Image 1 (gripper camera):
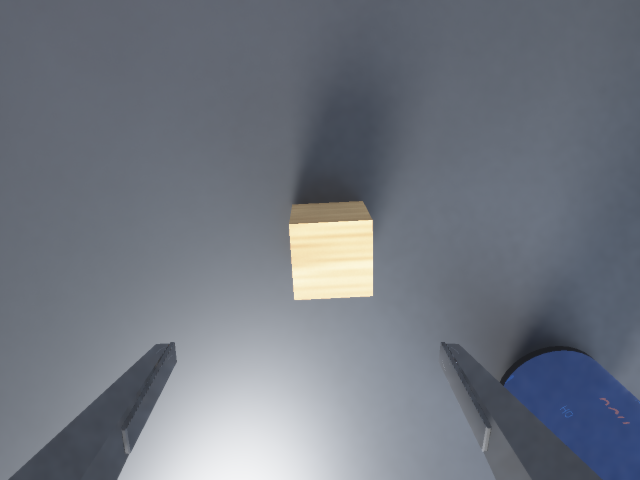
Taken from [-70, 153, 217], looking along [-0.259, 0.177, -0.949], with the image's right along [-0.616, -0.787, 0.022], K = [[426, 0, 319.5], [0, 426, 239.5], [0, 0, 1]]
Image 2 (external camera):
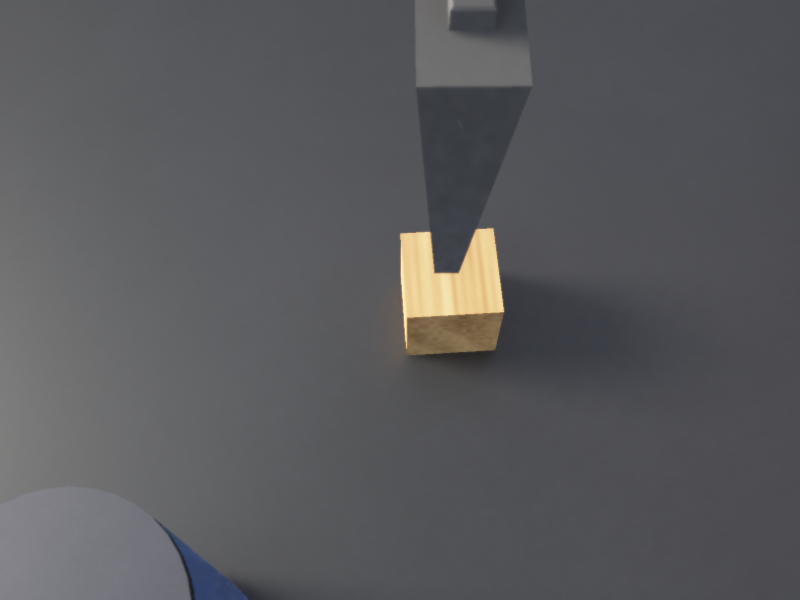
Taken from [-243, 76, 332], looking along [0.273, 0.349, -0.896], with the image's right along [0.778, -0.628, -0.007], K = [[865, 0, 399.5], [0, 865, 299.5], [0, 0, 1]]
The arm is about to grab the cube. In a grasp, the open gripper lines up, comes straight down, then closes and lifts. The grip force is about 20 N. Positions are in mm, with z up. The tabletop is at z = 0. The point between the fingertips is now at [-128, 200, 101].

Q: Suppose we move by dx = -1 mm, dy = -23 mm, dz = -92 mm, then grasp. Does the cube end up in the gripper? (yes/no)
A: yes

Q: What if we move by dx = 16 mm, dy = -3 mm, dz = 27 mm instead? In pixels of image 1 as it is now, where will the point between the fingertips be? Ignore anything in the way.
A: [276, 362]

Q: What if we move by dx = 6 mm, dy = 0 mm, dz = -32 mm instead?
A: [299, 293]
